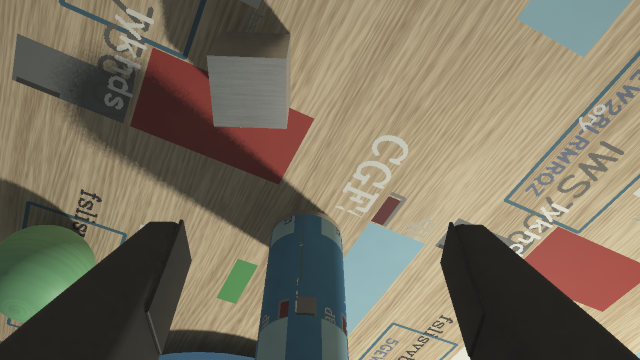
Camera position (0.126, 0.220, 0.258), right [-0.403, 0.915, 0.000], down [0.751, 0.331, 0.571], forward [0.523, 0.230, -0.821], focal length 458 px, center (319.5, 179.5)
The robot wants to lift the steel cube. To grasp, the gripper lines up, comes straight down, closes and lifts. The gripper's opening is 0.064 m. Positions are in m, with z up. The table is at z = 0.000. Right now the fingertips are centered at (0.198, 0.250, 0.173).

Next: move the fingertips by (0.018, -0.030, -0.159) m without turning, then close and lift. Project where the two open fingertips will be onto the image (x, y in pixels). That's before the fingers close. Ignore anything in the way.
(195, 46) and (313, 48)

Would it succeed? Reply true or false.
true
